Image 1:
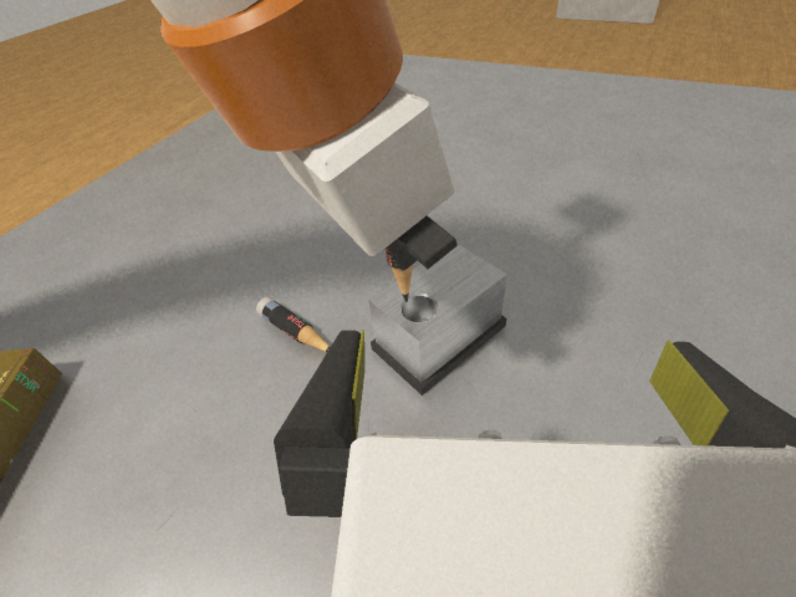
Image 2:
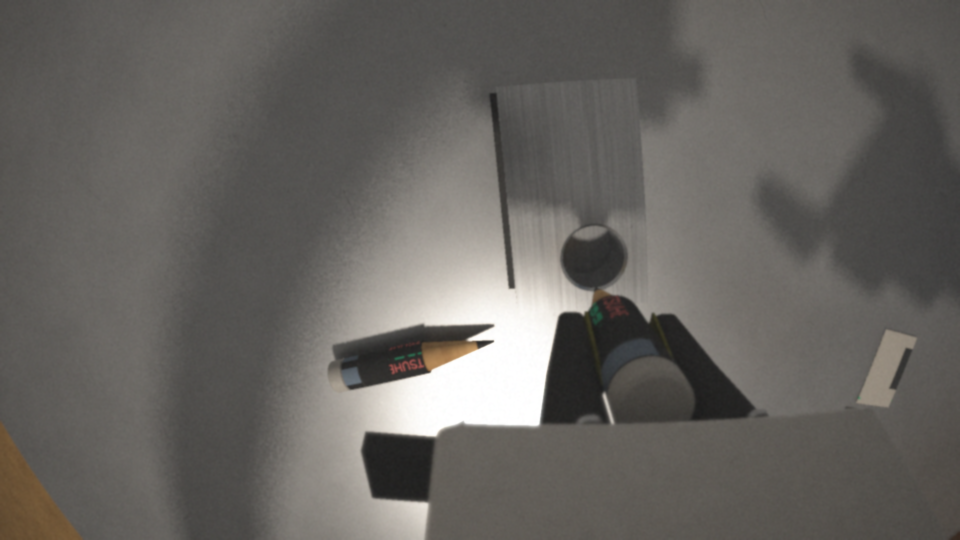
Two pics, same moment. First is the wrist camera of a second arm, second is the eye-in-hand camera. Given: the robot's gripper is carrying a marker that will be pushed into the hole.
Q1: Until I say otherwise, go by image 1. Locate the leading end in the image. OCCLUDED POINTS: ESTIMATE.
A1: (406, 301)
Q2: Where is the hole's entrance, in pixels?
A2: (419, 307)
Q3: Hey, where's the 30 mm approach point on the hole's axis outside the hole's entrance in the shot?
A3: (417, 275)
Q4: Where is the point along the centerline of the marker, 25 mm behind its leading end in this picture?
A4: (402, 272)
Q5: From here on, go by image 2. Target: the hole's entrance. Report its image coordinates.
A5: (594, 258)
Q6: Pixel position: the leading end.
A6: (596, 289)
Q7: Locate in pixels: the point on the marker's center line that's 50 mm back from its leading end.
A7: (622, 341)
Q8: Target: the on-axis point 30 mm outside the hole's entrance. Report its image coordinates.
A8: (611, 278)
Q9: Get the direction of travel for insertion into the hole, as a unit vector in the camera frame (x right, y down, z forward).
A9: [0.02, -0.24, 0.97]
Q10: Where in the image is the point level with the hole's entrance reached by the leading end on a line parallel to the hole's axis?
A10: (591, 281)
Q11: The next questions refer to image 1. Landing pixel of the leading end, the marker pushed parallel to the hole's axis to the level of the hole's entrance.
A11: (407, 313)
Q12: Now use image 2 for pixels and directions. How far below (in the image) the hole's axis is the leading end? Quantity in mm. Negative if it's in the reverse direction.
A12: 9.1
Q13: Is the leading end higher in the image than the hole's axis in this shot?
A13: No
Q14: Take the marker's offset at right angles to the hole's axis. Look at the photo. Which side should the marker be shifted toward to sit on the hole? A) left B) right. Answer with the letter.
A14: B
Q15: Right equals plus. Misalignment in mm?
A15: -0.8 mm
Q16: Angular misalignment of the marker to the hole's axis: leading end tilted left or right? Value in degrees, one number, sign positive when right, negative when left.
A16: 2
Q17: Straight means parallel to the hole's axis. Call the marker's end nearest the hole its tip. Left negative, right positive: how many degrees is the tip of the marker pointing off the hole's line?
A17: 2°
